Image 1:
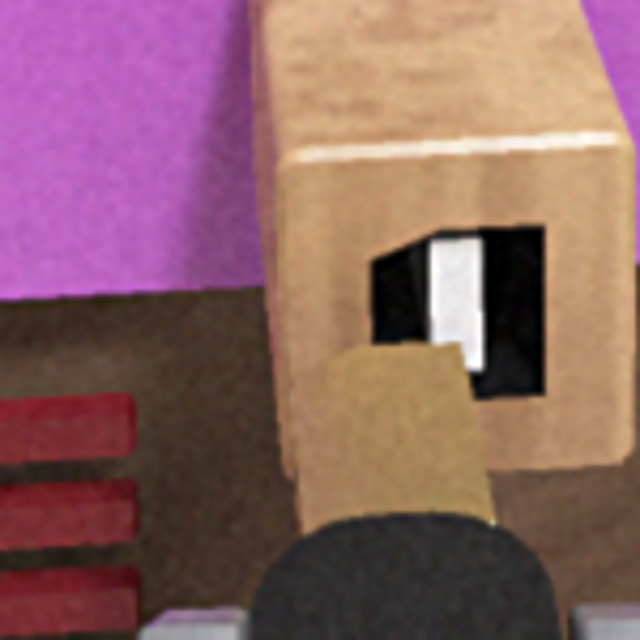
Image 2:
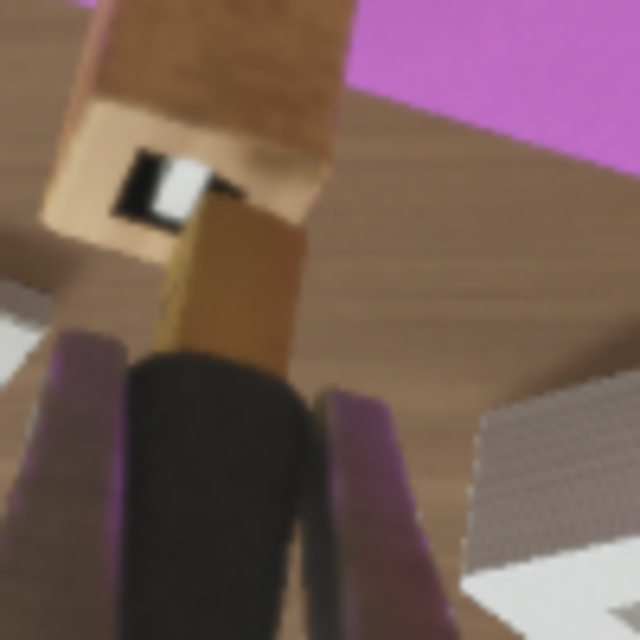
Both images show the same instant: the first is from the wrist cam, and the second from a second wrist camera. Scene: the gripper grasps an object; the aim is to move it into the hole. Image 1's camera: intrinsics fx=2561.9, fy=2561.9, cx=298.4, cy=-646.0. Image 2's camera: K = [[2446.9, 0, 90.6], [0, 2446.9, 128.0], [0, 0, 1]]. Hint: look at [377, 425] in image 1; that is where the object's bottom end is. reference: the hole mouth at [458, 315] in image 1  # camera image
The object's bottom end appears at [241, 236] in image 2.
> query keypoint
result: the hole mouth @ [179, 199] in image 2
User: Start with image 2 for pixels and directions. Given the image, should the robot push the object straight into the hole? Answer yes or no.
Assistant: No. Shift the object 4.4 mm left and 2.2 mm away from the camera. Then guide it straight in.
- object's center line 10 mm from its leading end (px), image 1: [397, 586]
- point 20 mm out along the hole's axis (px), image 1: [529, 633]
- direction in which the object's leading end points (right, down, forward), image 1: [-0.05, -0.22, 0.97]
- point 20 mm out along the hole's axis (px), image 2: [121, 466]
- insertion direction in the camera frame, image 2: [0.20, -0.79, 0.59]
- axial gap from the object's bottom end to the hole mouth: 3.3 mm
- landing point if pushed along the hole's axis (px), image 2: [249, 194]
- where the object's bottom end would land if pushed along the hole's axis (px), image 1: [369, 378]
